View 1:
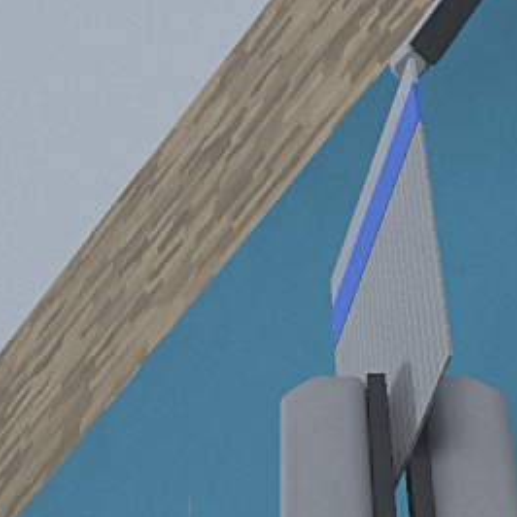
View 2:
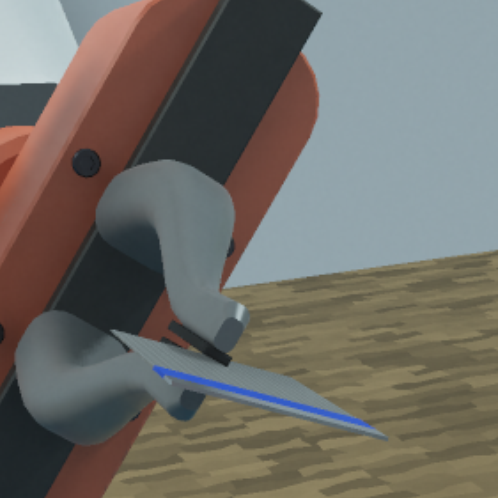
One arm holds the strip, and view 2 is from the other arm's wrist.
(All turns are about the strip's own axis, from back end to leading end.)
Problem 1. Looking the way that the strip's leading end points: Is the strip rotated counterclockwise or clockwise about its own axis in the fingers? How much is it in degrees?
14.4° clockwise
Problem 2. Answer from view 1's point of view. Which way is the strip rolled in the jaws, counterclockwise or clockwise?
clockwise
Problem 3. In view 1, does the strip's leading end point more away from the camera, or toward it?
away
